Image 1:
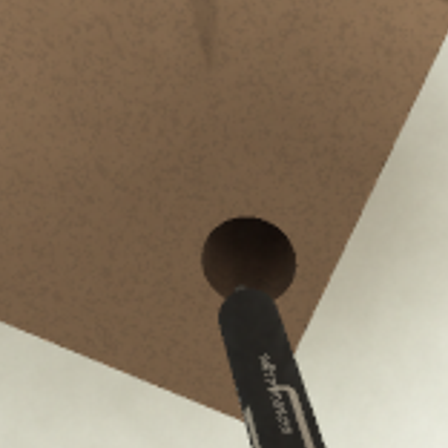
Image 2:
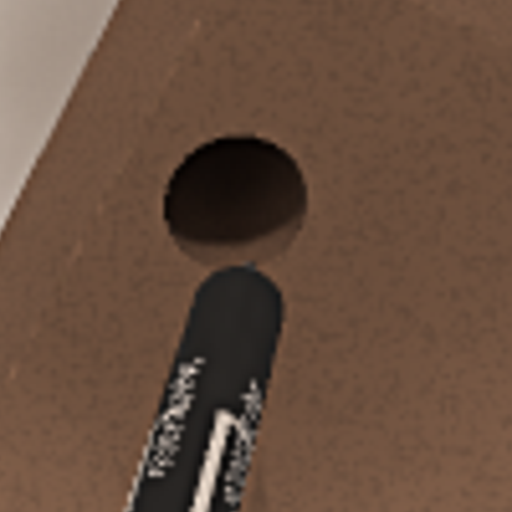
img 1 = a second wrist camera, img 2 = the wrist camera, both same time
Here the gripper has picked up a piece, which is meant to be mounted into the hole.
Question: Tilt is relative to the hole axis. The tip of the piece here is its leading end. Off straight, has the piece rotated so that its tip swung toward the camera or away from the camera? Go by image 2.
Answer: Away from the camera
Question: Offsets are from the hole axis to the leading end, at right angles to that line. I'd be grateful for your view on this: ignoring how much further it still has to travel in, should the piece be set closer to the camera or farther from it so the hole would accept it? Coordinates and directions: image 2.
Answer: closer
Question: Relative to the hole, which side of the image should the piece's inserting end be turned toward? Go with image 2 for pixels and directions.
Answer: Left
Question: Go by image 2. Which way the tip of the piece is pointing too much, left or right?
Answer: It points too much to the right.
